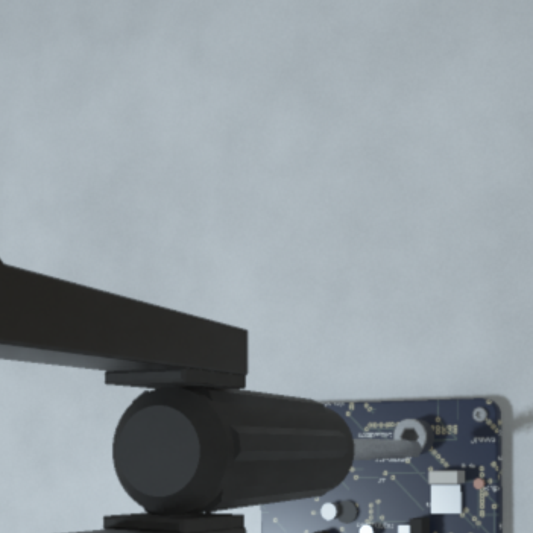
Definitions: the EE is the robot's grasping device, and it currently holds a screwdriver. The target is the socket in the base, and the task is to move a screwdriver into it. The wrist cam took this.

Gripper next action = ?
Swing the screwdriver's rear end 6 degrees to the far side, pivoting on its tip. Shift the screwdriver 0.0038 m toward the top of the picture and 0.0069 m to the far side. Then guide it straight in.

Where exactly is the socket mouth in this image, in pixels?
(409, 436)

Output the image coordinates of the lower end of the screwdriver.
(414, 448)

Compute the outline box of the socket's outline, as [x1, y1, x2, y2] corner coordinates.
[401, 428, 417, 445]

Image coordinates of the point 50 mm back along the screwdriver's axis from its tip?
(359, 449)

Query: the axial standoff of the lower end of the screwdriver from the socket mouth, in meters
0.0126 m

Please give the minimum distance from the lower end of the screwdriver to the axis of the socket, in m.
0.0078 m

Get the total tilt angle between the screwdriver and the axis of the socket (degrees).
6 degrees
